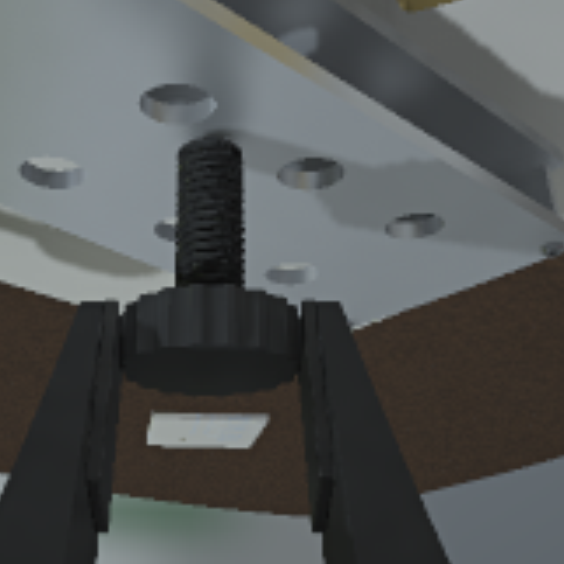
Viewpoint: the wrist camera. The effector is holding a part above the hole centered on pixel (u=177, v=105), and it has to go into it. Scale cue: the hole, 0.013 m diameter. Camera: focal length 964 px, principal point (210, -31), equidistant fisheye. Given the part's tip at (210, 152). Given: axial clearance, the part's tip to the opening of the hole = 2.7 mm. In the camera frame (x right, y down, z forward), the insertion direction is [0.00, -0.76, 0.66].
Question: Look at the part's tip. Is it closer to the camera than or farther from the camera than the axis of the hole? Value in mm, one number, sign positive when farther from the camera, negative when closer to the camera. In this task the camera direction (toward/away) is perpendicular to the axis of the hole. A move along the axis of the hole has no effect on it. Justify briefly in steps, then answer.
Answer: Leading end at (210, 152), hole at (177, 105)
Gap along the axis ≈ 2.7 mm
Pushed straight in, it lands at (210, 140)
Its miss has a component of 34.7 px farther from the camera
Scale that way ≈ 3.0 px/mm
Offset = 34.7 / 3.0 = 11.6 mm
=> +11.6

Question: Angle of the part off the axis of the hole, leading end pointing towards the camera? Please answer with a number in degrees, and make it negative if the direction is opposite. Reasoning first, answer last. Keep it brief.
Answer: Leading end at (210, 152)
30 mm back along its center line: (210, 309)
If it were straight, that would be at (210, 310)
The difference has a component of 0.6 px closer to the camera
At about 2.14 px/mm, that's 0.6 / 2.14 = 0.3 mm
Its rear end leans asin(0.3 / 30) = 1° that way, so its leading end points farther from the camera
=> -1

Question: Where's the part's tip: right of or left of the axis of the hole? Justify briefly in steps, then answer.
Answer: Leading end at (210, 152), hole at (177, 105)
Gap along the axis ≈ 2.7 mm
Pushed straight in, it lands at (210, 140)
Its miss has a component of 33.5 px right
Scale that way ≈ 5.73 px/mm
Offset = 33.5 / 5.73 = 5.8 mm
=> right
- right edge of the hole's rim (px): (215, 105)
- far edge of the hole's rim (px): (177, 124)
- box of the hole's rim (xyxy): [139, 83, 214, 124]
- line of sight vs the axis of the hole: 57 deg
